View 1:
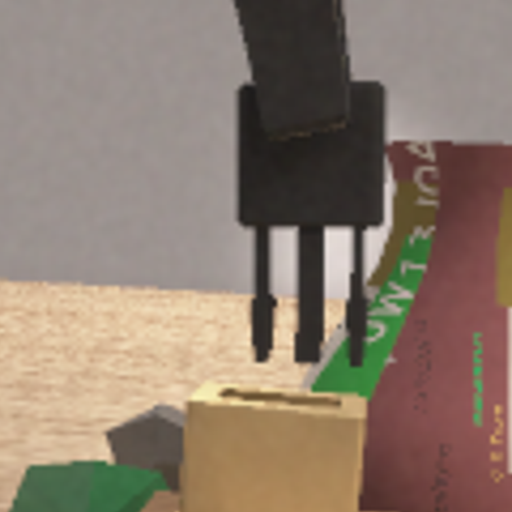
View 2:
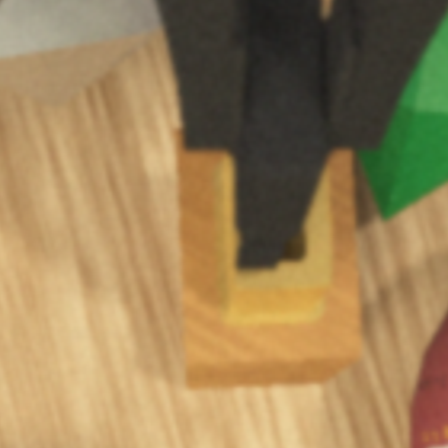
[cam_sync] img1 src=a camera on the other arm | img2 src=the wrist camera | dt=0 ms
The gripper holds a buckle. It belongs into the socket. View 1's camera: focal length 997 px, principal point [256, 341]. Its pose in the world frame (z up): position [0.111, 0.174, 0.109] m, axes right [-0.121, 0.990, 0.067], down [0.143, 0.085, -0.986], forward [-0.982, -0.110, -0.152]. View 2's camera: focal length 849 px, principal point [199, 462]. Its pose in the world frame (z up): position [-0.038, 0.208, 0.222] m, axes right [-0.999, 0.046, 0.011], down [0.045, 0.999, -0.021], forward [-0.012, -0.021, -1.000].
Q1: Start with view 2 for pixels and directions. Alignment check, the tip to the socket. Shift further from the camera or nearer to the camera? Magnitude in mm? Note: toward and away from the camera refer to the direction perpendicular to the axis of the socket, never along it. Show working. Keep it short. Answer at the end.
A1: View 2: tip at [255, 218], socket at [280, 203]
View 1: tip at [309, 361], socket at [279, 398]
Let g be the gap along the axis, d the offset away from view 2's camera, and s the offset to the right in view 2
s ≈ -3.4 mm
In view 2 it looks -3.6 mm out along the axis: 0.33 g + 0.94 d + 0.03 s = -3.6
In view 1 it looks 6.4 mm out along the axis: 0.98 g + 0.08 d + 0.19 s = 6.4
Solving: g = 7.7 mm, d = -6.4 mm
Answer: 6.4 mm further

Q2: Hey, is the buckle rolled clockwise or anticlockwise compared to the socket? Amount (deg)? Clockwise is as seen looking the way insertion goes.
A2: 2° clockwise

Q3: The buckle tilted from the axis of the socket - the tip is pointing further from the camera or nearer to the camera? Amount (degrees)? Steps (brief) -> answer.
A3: If it were straight, the buckle would be seen about 18° from end-on
It's seen about 21° from end-on
Its top leans 21 - 18 = 3° further from the camera, so its tip points nearer to the camera
Answer: 3° nearer

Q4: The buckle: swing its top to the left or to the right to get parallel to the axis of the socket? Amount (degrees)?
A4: 1° right

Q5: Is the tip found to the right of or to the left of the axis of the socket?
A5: Left

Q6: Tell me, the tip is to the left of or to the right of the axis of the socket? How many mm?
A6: 3.4 mm left
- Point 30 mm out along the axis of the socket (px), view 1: [292, 222]
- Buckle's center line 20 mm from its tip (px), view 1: [310, 239]
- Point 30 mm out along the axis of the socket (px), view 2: [303, 133]
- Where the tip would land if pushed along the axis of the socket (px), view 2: [252, 232]
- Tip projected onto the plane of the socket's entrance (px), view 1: [305, 407]

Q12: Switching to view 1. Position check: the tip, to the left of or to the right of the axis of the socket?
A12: Right
